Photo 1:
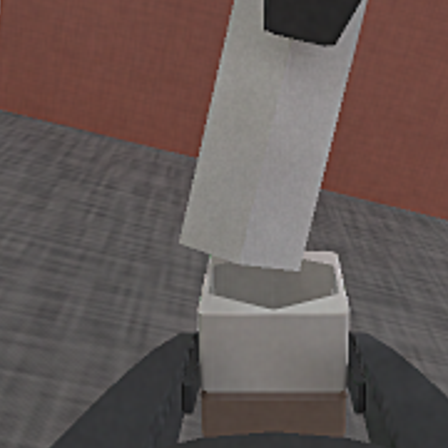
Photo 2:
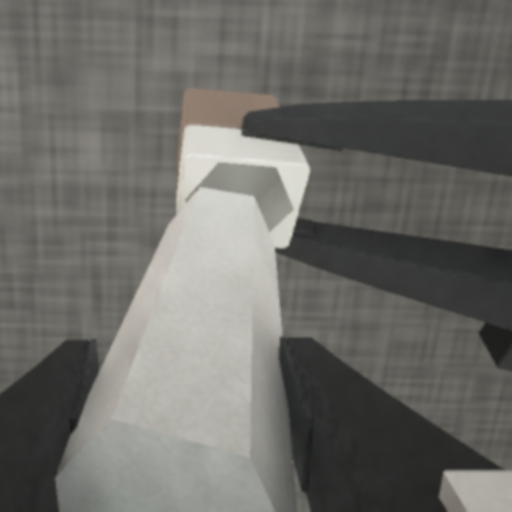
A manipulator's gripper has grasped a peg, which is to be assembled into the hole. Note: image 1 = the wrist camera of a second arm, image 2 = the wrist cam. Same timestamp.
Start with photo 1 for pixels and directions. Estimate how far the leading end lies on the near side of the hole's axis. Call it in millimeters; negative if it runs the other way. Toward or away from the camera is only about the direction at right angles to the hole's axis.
-4.8
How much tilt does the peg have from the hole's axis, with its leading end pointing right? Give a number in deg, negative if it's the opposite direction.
-14
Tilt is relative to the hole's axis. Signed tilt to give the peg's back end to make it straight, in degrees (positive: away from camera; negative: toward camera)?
-11°
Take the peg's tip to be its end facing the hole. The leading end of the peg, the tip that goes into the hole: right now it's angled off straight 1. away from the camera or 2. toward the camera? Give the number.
2
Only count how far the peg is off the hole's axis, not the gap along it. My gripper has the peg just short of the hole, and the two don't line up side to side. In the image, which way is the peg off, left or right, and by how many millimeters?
Left, 7.2 mm
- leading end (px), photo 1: (239, 251)
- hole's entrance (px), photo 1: (273, 278)
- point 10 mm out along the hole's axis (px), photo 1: (273, 234)
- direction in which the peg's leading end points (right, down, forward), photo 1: [-0.24, 0.96, 0.13]
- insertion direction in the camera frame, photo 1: [0.00, 0.95, 0.32]
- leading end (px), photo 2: (220, 234)
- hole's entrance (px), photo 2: (239, 204)
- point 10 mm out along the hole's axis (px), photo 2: (243, 228)
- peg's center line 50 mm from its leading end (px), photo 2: (194, 375)
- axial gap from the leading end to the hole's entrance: 4.5 mm
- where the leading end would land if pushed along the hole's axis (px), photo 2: (219, 223)
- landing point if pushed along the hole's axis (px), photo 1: (240, 270)
